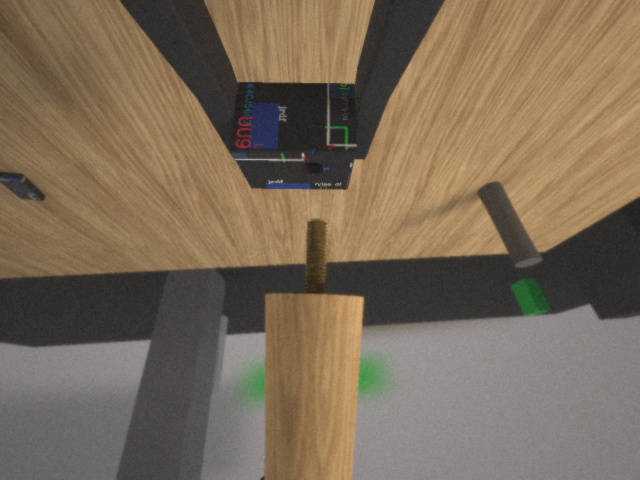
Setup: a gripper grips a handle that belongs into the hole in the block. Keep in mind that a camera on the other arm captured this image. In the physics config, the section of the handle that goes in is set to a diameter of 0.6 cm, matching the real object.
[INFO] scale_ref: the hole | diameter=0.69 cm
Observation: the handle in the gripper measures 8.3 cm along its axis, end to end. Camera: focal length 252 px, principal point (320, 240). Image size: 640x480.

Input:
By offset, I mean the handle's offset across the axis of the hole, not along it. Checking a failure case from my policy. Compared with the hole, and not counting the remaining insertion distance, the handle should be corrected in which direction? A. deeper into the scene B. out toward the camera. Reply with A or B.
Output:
A
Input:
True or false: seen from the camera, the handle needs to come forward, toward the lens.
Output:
False
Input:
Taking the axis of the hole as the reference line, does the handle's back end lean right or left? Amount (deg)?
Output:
left, 1°
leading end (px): (317, 221)
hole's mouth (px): (312, 168)
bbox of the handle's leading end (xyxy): [306, 218, 327, 225]
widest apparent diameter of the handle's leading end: 21 px
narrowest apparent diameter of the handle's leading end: 7 px
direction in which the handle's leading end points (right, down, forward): [0.03, -0.97, 0.25]
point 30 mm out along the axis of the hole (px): (310, 265)
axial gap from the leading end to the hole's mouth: 18.2 mm
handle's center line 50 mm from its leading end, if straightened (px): (314, 432)
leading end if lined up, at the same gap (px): (311, 224)
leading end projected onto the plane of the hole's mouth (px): (318, 163)
